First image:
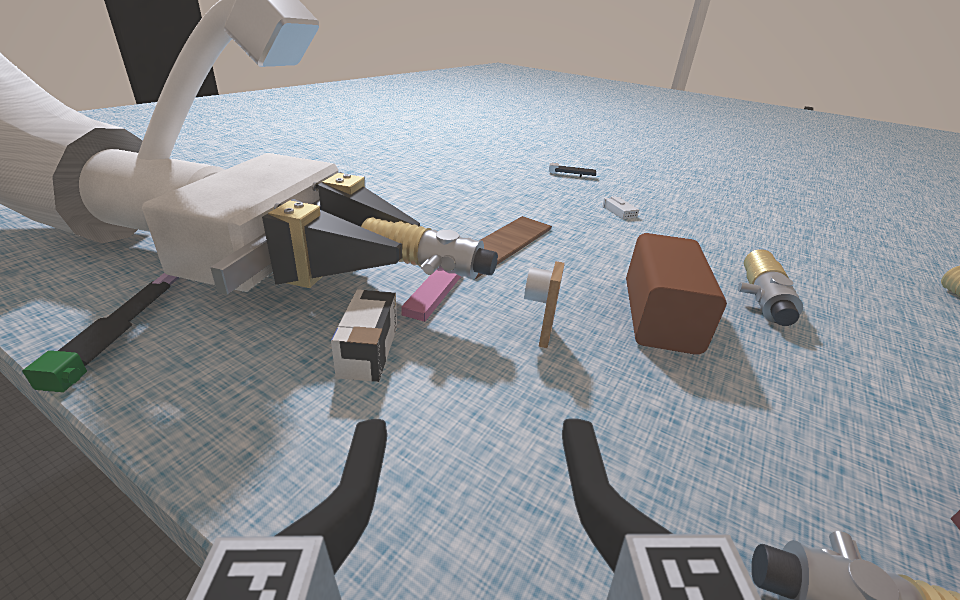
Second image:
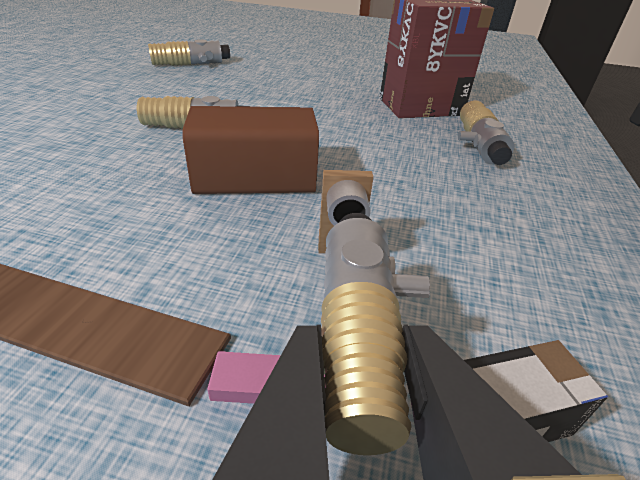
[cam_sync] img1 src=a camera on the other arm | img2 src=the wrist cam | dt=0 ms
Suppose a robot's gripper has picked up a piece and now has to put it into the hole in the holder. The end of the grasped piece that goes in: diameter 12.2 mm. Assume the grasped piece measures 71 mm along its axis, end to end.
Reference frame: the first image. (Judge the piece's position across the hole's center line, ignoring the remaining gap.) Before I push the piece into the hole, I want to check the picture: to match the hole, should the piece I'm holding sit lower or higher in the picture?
lower

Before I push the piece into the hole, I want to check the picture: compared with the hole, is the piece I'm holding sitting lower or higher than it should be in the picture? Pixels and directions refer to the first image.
higher

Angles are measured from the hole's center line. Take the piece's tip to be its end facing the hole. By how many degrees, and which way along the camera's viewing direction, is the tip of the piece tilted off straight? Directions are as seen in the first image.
4° toward the camera

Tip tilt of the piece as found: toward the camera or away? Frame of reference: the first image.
As found, the tip is tilted 4° toward the camera.

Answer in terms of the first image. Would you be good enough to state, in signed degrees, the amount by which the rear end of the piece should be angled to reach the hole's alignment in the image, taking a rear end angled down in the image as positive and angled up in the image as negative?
+3°

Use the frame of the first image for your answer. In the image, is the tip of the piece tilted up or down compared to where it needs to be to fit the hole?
down

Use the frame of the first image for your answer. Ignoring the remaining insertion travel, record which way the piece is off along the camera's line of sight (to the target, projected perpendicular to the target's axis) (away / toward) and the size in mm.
Toward, 3.1 mm

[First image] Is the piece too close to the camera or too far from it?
Too close
